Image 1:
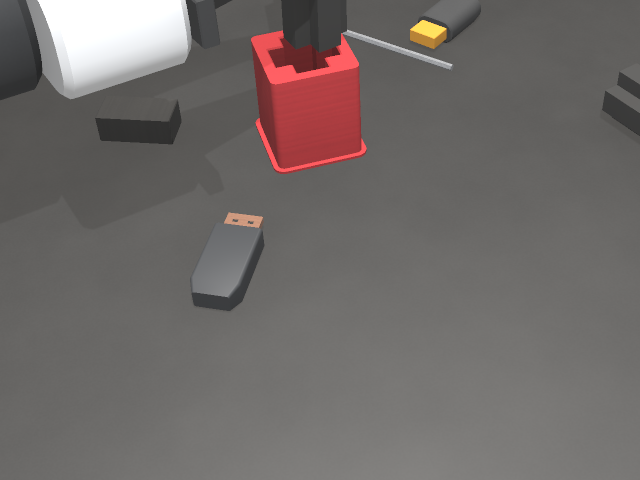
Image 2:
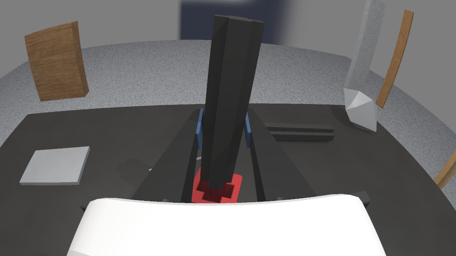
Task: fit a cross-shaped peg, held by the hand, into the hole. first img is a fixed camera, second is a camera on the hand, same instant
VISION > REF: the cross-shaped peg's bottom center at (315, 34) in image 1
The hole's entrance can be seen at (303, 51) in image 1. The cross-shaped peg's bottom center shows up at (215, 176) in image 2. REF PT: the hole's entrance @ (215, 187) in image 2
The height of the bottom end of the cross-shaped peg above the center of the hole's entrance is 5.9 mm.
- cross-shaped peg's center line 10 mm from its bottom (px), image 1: (314, 12)
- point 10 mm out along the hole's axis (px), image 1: (302, 30)
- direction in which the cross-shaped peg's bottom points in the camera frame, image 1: [0.02, 0.69, 0.72]
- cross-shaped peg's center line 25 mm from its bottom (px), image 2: (219, 153)
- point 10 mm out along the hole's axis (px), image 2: (216, 179)
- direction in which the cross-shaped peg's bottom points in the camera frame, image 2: [-0.13, 0.81, 0.57]
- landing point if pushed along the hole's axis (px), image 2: (215, 181)
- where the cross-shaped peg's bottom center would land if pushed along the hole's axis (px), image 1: (316, 46)

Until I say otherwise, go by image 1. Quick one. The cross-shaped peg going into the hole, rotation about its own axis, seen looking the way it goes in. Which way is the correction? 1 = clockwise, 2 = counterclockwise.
1

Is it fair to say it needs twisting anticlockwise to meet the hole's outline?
No

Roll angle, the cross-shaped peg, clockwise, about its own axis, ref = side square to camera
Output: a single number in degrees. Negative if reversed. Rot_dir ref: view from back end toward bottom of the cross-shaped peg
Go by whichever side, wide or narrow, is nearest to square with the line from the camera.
-29

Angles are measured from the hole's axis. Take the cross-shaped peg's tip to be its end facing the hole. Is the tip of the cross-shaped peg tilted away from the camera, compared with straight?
Yes

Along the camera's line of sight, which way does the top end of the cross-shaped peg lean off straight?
Toward the camera

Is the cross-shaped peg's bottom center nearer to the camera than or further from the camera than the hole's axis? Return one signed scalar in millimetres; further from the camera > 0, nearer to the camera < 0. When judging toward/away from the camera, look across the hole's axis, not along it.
+2.8

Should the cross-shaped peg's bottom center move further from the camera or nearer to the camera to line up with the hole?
nearer

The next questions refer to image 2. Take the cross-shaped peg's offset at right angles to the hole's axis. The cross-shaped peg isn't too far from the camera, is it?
Yes, it is.
